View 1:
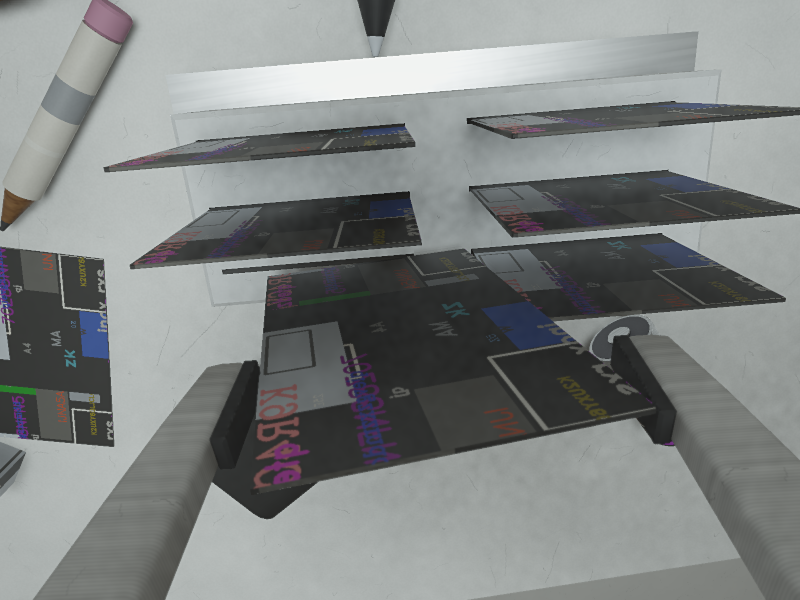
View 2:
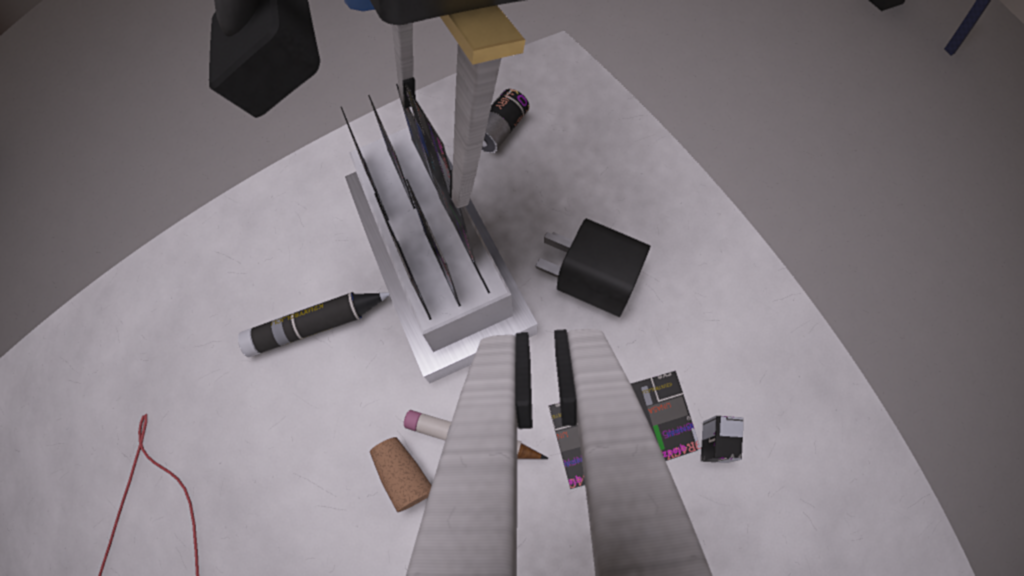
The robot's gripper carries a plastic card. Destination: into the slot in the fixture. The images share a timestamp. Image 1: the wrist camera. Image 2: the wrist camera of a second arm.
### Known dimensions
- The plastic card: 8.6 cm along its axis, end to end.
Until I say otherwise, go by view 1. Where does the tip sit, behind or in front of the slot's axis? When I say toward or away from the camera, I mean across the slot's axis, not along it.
in front
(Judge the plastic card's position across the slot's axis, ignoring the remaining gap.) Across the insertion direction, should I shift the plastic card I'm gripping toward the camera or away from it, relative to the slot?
I should shift it away from the camera.
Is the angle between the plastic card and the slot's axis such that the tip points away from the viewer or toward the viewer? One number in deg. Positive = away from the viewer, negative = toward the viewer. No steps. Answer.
3
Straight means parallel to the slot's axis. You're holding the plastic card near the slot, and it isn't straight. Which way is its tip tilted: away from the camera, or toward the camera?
away
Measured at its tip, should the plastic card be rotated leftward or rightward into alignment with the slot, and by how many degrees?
Rightward, 9°
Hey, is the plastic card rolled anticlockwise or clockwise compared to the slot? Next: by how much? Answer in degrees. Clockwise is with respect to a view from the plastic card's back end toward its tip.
anticlockwise, 1°
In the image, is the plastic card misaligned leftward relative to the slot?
No
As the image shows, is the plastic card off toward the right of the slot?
Yes
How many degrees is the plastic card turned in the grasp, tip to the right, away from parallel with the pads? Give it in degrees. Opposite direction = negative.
-13
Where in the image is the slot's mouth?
(318, 264)
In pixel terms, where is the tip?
(368, 263)
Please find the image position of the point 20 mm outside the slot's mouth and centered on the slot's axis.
(309, 287)
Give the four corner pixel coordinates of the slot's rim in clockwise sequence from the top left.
(224, 269), (411, 253), (411, 258), (225, 274)
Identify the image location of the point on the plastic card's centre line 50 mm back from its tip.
(407, 336)
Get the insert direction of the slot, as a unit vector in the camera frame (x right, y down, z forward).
[-0.03, -0.36, 0.93]
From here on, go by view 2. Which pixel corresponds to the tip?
(456, 228)
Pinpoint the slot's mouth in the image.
(469, 253)
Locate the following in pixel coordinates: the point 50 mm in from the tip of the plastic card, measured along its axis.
(438, 166)
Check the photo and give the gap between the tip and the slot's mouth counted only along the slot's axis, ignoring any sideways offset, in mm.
7 mm
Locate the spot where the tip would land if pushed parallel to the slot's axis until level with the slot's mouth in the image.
(457, 234)
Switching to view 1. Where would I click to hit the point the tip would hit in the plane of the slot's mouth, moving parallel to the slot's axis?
(369, 256)
